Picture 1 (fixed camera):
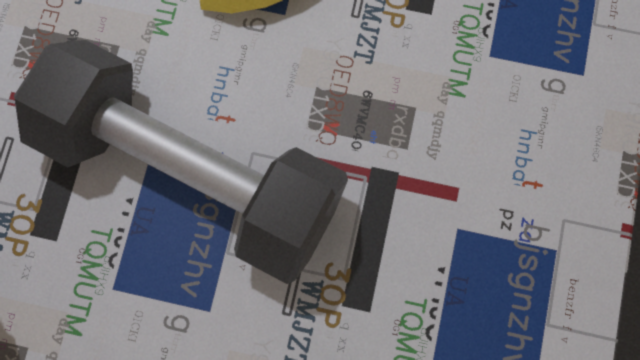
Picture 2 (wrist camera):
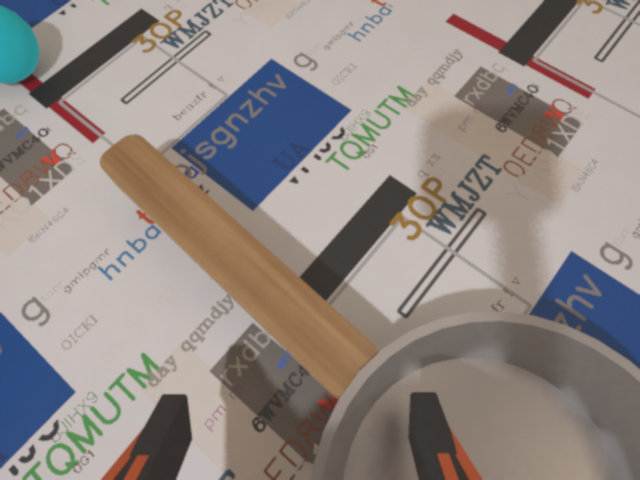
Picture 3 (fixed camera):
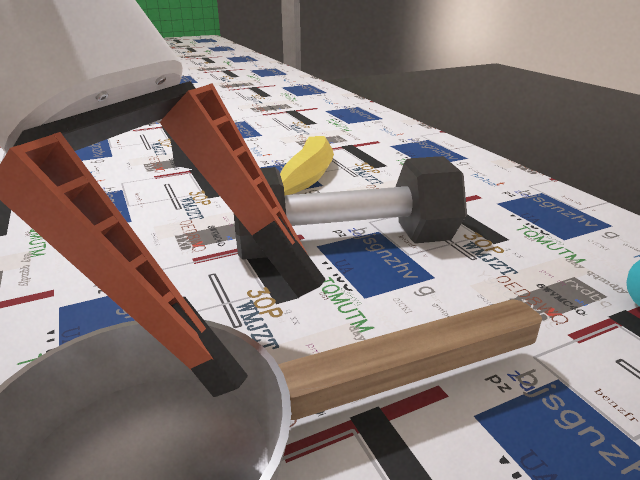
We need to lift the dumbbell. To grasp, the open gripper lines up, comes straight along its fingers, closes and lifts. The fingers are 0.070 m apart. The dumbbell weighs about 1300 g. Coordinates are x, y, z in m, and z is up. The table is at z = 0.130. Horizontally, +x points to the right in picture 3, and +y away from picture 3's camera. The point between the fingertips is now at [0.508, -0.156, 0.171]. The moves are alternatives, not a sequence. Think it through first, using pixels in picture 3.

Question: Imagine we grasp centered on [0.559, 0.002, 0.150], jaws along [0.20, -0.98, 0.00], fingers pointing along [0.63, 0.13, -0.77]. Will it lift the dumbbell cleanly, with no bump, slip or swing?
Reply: Open fingertips: [347, 202] and [371, 242]
Their height above the table: 0.020 m
Way in: clear.
The fingers overlap it by 0.033 m from their tips.
Width at the pads: 0.023 m
Once gripped, the pads press on it head-on.
Weight: about 1300 g
Center of mass: [346, 206]
The pads can hold that.
Answer: Yes.

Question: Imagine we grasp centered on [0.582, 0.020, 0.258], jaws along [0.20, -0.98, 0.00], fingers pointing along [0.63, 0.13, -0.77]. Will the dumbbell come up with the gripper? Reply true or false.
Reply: Open fingertips: [380, 64] and [413, 83]
Their height above the table: 0.128 m
Way in: clear.
Between the pads: nothing. They close 0.083 m short of it.
Answer: false

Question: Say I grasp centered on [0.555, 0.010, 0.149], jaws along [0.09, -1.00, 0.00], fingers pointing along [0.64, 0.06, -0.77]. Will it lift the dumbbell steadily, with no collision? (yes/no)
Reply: Open fingertips: [347, 199] and [361, 238]
Their height above the table: 0.019 m
Way in: clear.
The fingers overlap it by 0.036 m from their tips.
Width at the pads: 0.025 m
Once gripped, the pads press on it about 5° from head-on.
Weight: about 1300 g
Center of mass: [346, 206]
The pads can hold that.
Answer: yes
